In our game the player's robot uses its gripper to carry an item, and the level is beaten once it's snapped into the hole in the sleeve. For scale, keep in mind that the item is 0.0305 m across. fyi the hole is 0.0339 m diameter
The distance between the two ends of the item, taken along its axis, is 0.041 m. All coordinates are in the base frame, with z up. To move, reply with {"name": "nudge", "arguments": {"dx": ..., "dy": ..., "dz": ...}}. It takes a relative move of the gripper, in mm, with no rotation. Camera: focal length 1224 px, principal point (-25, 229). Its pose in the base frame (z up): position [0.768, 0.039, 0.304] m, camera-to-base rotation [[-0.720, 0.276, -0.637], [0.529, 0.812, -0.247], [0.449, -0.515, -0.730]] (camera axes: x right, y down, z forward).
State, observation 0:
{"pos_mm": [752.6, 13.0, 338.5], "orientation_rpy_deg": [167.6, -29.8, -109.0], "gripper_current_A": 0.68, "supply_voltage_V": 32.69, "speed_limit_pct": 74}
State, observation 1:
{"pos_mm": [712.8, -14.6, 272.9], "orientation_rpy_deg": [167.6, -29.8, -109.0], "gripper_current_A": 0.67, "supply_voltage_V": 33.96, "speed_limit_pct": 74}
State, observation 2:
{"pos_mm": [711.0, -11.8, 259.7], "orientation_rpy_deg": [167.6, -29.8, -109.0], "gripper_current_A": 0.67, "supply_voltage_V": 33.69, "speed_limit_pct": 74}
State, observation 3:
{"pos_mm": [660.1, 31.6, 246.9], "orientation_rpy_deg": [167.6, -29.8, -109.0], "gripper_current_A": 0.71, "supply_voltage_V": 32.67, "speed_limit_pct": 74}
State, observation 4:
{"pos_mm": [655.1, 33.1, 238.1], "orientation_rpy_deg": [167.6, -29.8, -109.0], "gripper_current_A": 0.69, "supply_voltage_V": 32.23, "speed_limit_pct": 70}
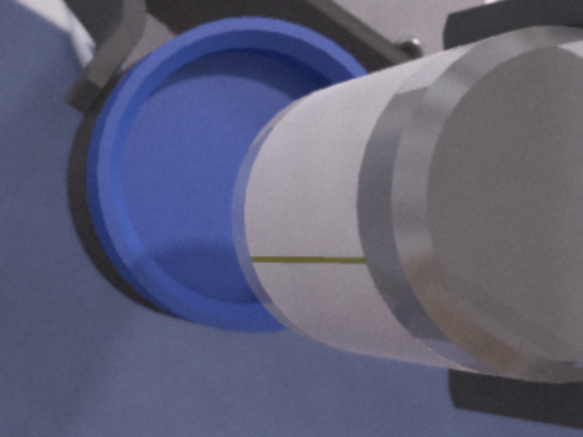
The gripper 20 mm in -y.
{"name": "nudge", "arguments": {"dx": 0.0, "dy": -20.0, "dz": 0.0}}
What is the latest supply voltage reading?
32.23 V
